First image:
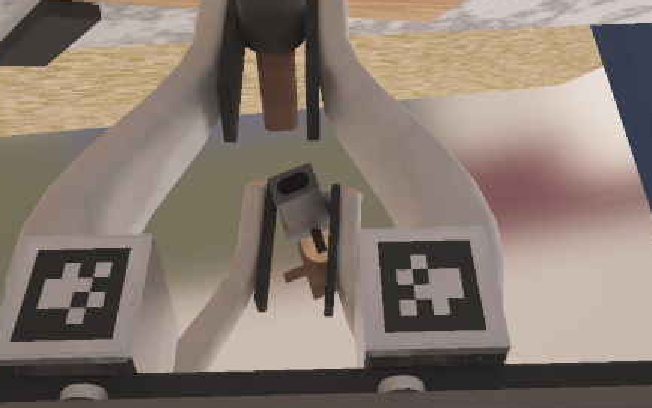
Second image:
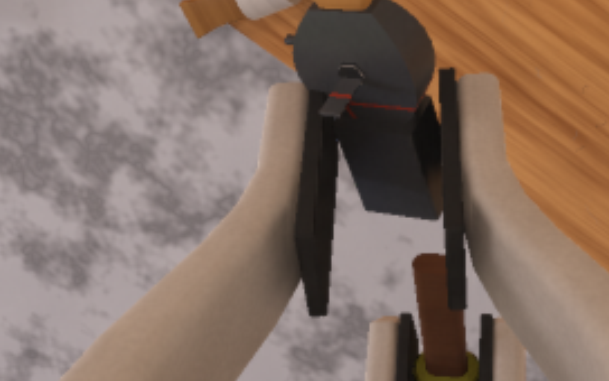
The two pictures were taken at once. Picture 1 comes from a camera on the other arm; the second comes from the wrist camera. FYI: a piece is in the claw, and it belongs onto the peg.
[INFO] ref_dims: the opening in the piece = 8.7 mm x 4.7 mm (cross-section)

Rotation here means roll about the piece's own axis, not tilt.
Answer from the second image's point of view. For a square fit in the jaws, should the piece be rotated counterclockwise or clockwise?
Counterclockwise

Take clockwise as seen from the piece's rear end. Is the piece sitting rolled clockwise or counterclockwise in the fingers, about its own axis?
Clockwise

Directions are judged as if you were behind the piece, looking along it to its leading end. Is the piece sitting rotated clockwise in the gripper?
Yes

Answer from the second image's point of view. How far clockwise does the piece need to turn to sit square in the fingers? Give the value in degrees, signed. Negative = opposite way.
-23

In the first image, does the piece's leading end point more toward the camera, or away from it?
Toward
